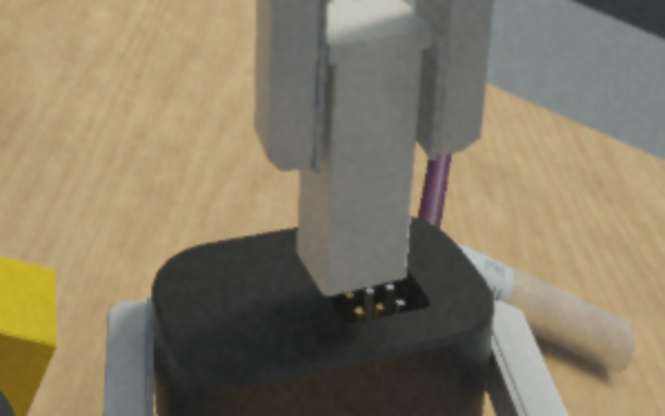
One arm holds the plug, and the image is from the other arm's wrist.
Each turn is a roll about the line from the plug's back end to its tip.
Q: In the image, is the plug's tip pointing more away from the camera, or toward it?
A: away
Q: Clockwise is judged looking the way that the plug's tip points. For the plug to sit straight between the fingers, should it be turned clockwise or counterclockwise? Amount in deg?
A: 8° clockwise
